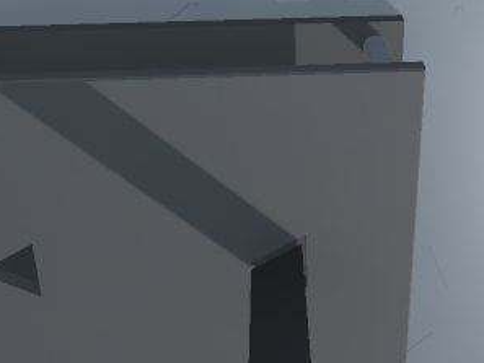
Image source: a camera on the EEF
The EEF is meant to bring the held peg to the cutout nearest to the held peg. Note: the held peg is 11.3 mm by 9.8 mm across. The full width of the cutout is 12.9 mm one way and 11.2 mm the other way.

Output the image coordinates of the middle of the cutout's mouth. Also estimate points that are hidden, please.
[287, 262]
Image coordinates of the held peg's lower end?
[285, 268]
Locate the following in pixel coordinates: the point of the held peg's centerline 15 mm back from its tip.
[287, 328]
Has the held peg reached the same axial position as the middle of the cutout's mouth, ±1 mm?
Yes
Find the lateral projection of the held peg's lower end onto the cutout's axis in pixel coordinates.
[287, 263]
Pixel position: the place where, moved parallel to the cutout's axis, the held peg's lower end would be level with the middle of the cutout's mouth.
[285, 266]
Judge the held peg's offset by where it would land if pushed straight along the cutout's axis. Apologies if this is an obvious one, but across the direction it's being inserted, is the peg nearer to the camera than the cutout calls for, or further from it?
further
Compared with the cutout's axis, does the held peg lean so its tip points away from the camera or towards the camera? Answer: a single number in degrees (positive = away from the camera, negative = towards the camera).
4
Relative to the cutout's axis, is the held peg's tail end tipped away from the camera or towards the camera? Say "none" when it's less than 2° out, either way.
Towards
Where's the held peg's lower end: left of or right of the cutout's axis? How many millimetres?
0.5 mm left
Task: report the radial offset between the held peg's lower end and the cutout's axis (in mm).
1.1
